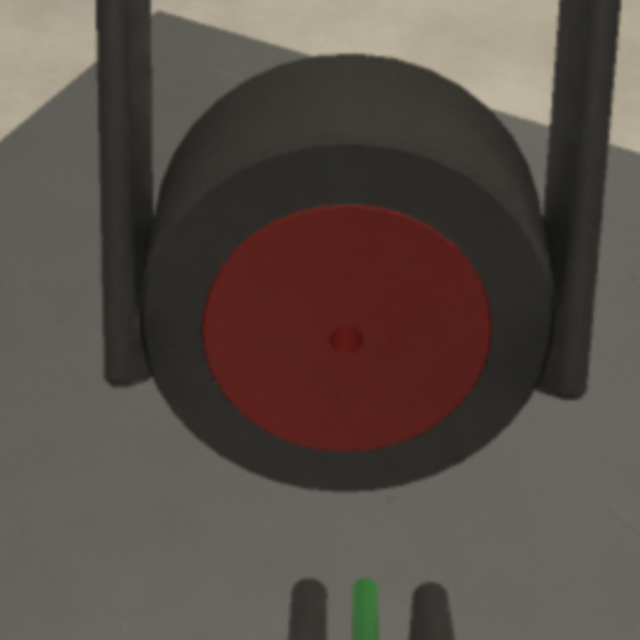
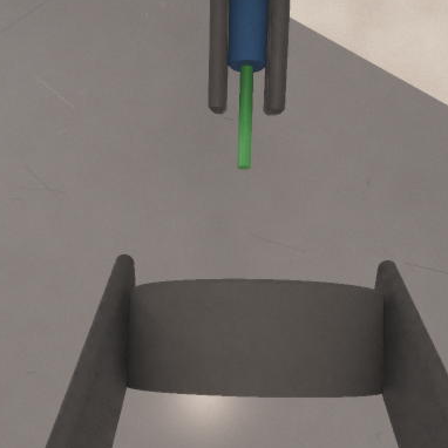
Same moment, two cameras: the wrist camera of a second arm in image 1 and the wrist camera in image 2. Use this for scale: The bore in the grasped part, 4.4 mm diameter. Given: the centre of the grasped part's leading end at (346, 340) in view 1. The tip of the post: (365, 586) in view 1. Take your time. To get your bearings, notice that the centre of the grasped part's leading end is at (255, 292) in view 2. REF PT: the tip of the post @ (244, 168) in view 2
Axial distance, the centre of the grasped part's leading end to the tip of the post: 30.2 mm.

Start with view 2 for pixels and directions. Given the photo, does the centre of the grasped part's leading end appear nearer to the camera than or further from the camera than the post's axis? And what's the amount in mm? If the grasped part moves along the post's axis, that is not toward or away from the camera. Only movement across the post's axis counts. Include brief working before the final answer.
View 2: leading end at (255, 292), post at (244, 168)
View 1: leading end at (346, 340), post at (365, 586)
Let g be the gap along the axis, d the offset away from view 2's camera, and s the offset to the right in view 2
s ≈ 3.5 mm
In view 2 it looks 26.1 mm out along the axis: 0.97 g + 0.22 d = 26.1
In view 1 it looks 31.6 mm out along the axis: 0.68 g - 0.73 d + 0.06 s = 31.6
Solving: g = 30.3 mm, d = -14.8 mm
Final answer: nearer, 14.8 mm

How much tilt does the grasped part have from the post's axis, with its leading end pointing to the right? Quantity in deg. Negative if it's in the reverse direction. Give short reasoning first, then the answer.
Leading end at (255, 292)
20 mm back along its center line: (254, 386)
If it were straight, that would be at (253, 386)
The difference has a component of 0.8 px to the right
At about 4.69 px/mm, that's 0.8 / 4.69 = 0.2 mm
Its back end leans asin(0.2 / 20) = 1° that way, so its leading end points to the left
Final answer: -1

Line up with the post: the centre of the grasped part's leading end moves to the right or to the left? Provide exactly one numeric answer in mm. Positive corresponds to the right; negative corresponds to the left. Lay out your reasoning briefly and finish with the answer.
Leading end at (255, 292), post at (244, 168)
Gap along the axis ≈ 30.2 mm
Pushed straight on, it lands at (260, 153)
Its miss has a component of 15.5 px to the right
Scale that way ≈ 4.4 px/mm
Offset = 15.5 / 4.4 = 3.5 mm
Final answer: -3.5

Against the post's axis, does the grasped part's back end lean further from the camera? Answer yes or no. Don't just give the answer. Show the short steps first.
If it were straight, the grasped part would be seen about 88° from end-on
It's seen about 85° from end-on
Its back end leans 88 - 85 = 3° nearer to the camera, so its leading end points further from the camera
Final answer: no

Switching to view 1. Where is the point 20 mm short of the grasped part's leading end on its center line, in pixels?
(346, 253)

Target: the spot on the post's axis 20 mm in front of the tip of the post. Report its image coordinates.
(364, 483)

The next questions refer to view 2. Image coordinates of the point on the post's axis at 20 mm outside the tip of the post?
(241, 251)

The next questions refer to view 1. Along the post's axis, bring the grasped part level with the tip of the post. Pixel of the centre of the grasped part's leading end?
(344, 486)

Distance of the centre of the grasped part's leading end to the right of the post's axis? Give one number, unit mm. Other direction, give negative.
-2.4

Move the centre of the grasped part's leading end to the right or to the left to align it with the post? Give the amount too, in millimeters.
right, 2.4 mm
